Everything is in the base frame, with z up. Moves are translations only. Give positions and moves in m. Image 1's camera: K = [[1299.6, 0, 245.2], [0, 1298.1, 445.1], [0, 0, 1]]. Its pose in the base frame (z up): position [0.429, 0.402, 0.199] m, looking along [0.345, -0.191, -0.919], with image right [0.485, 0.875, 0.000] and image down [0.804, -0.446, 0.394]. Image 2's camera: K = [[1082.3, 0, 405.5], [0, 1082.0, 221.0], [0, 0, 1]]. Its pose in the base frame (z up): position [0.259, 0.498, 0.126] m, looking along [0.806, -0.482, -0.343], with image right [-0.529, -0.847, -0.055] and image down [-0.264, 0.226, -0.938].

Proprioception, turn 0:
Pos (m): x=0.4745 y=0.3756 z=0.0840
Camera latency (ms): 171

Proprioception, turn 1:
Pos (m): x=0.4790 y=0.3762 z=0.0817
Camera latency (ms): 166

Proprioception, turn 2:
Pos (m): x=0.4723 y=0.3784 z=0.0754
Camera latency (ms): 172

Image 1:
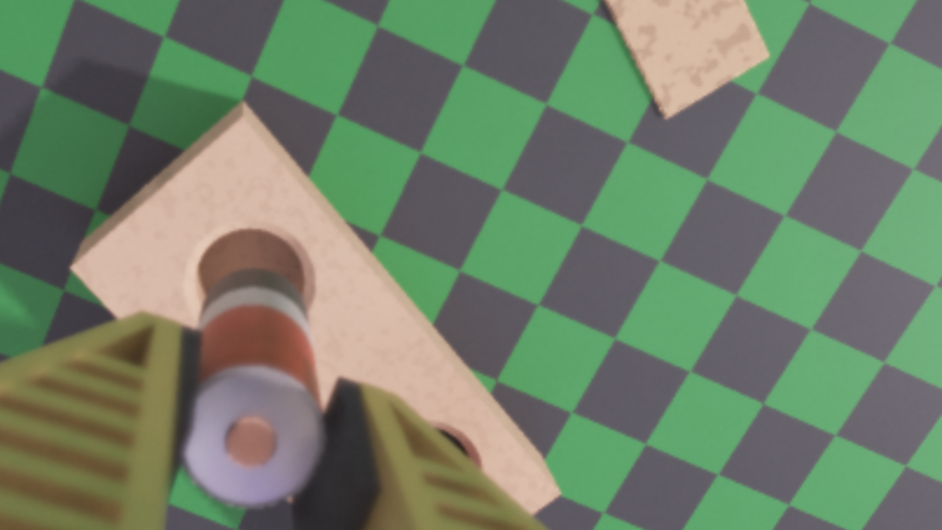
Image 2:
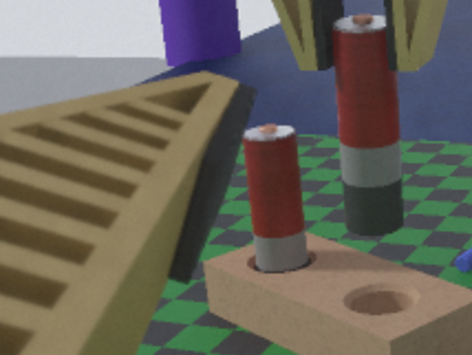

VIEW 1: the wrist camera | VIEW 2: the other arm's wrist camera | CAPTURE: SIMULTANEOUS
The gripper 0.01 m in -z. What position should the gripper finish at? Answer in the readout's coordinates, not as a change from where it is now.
x=0.4723 y=0.3784 z=0.0654
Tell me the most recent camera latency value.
172 ms
